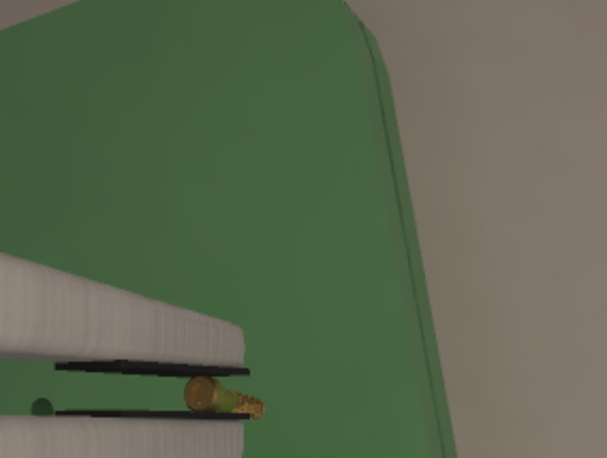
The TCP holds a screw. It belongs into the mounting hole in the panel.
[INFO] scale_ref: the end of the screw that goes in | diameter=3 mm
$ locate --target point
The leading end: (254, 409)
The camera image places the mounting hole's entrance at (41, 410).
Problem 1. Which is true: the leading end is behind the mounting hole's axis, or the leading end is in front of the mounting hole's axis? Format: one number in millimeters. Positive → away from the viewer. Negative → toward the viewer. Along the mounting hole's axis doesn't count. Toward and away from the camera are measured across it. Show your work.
Leading end at (254, 409), mounting hole at (41, 410)
Gap along the axis ≈ 8.5 mm
Pushed straight in, it lands at (276, 410)
Its miss has a component of 234.3 px toward the viewer
Scale that way ≈ 6.18 px/mm
Offset = 234.3 / 6.18 = 37.9 mm
Answer: -37.9

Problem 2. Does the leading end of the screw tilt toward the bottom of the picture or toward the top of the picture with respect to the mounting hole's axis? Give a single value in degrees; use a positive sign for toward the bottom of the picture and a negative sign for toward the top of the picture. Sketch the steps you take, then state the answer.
Leading end at (254, 409)
10 mm back along its center line: (220, 399)
If it were straight, that would be at (225, 407)
The difference has a component of 7.9 px toward the top of the picture
At about 7.98 px/mm, that's 7.9 / 7.98 = 1.0 mm
Its back end leans asin(1.0 / 10) = 6° that way, so its leading end points toward the bottom of the picture
Answer: 6

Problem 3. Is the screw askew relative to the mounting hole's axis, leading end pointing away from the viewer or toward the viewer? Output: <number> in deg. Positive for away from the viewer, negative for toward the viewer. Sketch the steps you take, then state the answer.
If it were straight, the screw would be seen about 21° from end-on
It's seen about 26° from end-on
Its back end leans 26 - 21 = 5° away from the viewer, so its leading end points toward the viewer
Answer: -5

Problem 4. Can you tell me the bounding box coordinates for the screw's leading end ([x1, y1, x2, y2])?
[244, 398, 265, 420]

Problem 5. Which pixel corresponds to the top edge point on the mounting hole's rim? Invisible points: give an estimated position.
(42, 397)

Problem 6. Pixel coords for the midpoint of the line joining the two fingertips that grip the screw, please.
(216, 394)

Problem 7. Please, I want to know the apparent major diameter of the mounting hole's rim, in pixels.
26

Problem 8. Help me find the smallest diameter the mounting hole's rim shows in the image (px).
22

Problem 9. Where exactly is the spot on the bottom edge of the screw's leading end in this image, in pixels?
(253, 420)

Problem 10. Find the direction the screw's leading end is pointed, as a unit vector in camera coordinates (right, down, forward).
[0.49, 0.11, 0.86]
